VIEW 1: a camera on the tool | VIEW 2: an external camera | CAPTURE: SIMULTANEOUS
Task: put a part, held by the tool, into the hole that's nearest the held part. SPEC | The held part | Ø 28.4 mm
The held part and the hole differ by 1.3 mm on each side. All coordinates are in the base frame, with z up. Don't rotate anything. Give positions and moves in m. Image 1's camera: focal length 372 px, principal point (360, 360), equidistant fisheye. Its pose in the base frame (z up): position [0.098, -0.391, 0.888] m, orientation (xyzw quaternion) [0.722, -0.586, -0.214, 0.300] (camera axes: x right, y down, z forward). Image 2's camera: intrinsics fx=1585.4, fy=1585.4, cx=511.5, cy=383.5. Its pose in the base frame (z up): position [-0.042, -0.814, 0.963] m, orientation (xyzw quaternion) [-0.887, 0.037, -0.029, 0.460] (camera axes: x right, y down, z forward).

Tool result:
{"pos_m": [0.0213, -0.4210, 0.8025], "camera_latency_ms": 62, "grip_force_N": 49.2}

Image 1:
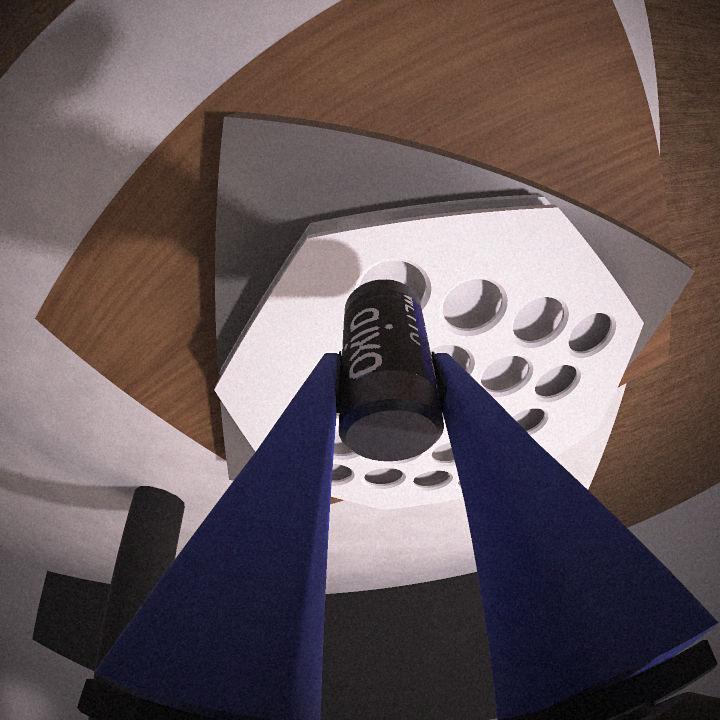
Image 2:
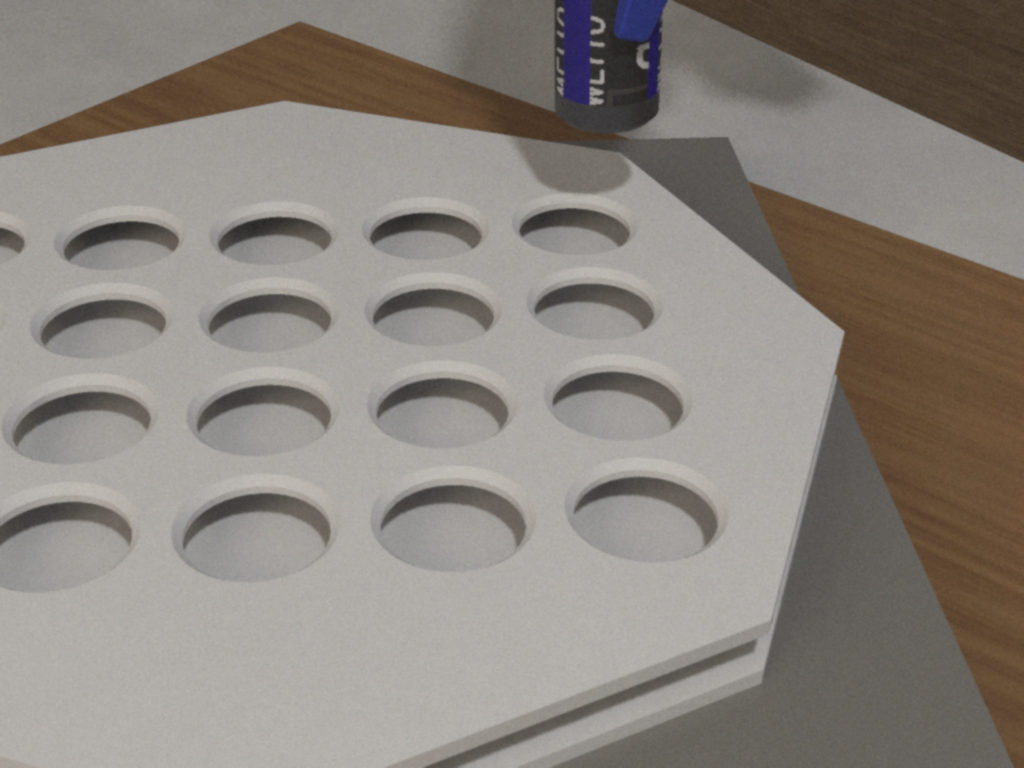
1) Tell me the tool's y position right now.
-0.4210
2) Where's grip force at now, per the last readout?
49.2 N
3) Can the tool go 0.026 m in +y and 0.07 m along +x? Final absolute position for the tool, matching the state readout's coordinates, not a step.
[0.0913, -0.3950, 0.8025]
